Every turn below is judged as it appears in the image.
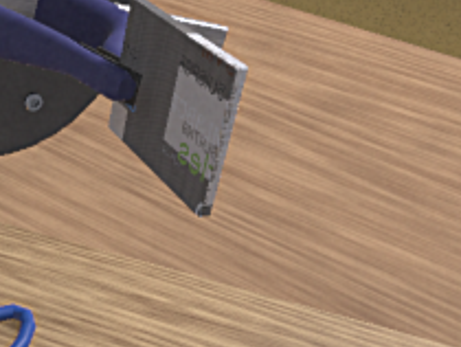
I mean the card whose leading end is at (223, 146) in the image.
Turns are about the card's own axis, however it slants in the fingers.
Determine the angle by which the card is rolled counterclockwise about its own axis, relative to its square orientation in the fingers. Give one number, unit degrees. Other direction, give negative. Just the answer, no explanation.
+10
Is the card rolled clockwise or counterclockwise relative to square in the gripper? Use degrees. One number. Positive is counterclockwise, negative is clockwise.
+10
